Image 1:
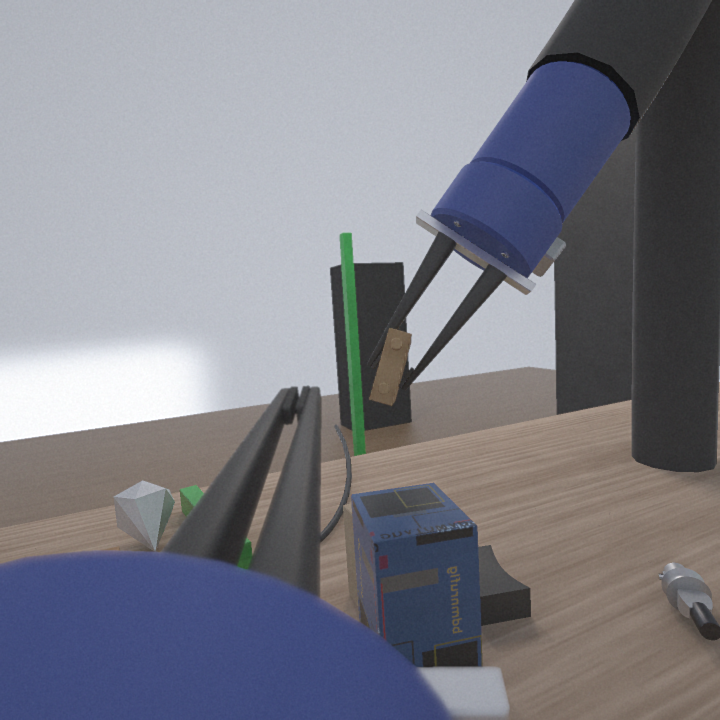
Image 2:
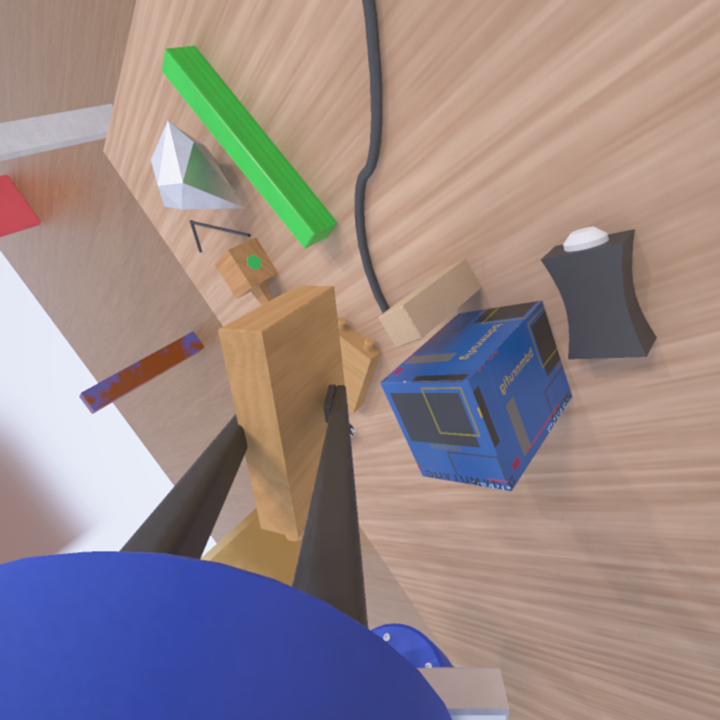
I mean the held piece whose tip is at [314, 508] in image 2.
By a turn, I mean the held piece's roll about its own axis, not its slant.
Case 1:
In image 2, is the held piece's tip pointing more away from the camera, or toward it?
away
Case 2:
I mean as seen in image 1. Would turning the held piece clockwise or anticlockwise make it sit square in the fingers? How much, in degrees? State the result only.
clockwise, 19.4°
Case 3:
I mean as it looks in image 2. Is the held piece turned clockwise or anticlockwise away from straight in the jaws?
clockwise
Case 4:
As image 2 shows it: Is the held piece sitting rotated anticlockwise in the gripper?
no
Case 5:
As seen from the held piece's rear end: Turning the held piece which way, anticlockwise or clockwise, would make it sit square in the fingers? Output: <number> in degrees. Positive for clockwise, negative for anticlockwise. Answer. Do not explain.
-19.4
